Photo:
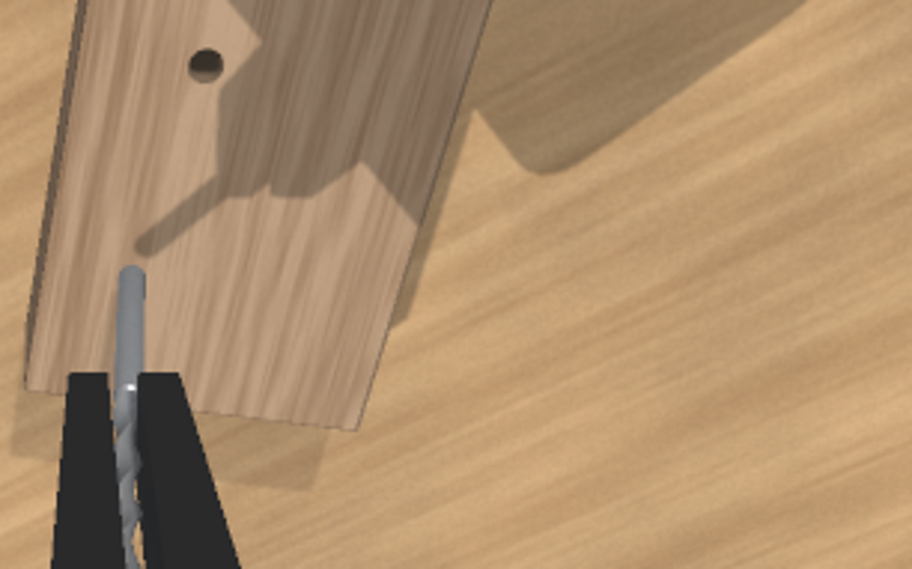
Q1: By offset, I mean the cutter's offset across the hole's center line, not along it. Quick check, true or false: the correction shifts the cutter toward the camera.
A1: True
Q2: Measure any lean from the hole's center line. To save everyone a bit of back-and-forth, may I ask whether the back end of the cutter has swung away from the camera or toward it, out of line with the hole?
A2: Away
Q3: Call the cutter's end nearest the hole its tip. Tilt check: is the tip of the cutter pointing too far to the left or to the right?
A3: right
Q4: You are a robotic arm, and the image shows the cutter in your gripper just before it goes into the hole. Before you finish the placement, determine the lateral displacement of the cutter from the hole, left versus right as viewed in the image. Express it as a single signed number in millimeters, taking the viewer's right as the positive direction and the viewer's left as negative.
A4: -12.4 mm
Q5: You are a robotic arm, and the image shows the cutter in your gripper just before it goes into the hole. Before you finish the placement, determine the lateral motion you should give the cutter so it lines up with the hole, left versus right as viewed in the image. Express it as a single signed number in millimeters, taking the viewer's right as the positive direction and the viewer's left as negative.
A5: +12.4 mm
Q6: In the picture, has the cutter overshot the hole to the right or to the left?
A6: It has overshot to the left.
